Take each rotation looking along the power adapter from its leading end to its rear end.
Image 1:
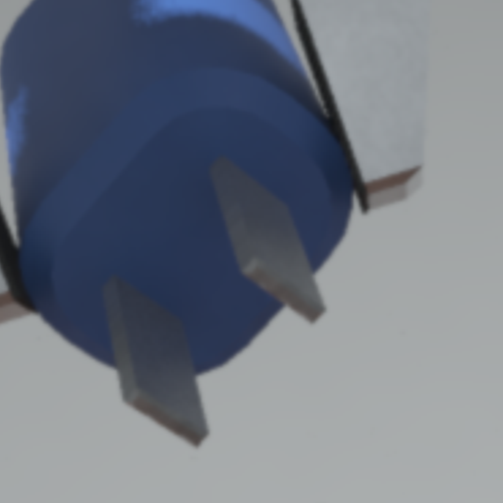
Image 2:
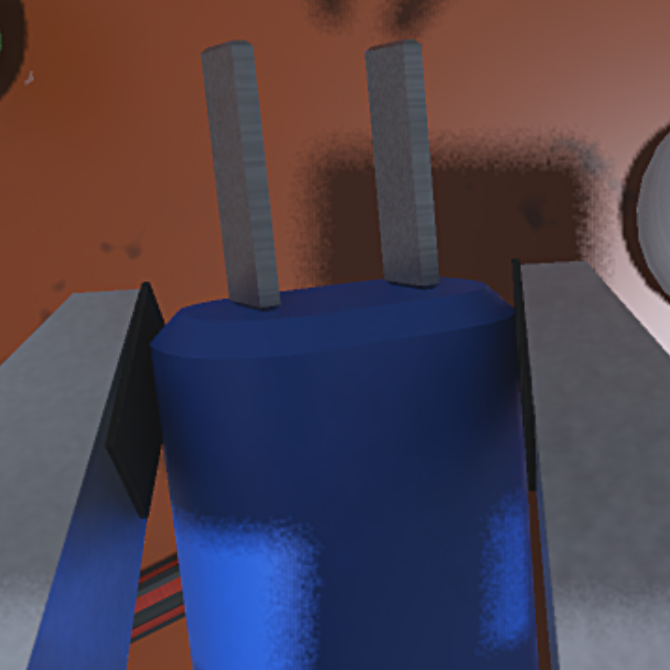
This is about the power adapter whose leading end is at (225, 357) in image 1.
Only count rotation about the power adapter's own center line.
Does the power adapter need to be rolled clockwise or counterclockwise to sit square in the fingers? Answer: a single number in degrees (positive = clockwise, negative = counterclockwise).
31
